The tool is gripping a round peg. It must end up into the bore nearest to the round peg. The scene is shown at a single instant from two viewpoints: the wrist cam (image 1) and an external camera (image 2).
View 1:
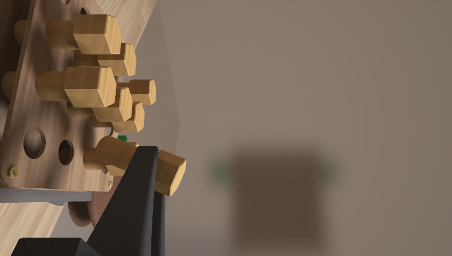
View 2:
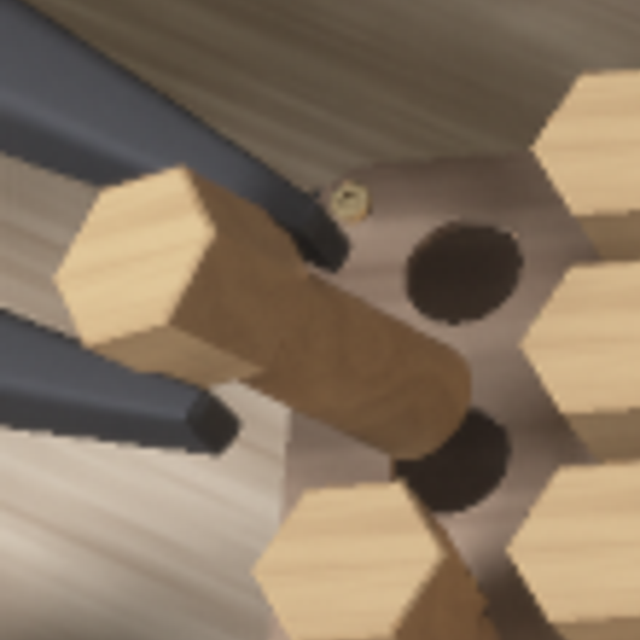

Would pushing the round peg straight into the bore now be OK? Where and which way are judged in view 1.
No. Swing the round peg's back end 21 degrees up in the image and 4 degrees away from the camera, pivoting on its tip. Shift the round peg 2.9 mm down in the image and 1.8 mm toward the camera. Then push it straight in.
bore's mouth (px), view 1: (66, 152)
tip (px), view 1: (102, 146)
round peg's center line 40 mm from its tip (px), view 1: (170, 174)
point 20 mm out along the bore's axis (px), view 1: (104, 152)
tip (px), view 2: (426, 404)
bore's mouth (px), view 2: (450, 458)
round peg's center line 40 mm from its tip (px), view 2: (165, 271)
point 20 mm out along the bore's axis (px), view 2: (392, 388)
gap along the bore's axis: 18.0 mm
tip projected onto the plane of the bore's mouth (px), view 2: (476, 467)
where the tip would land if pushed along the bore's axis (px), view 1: (68, 146)
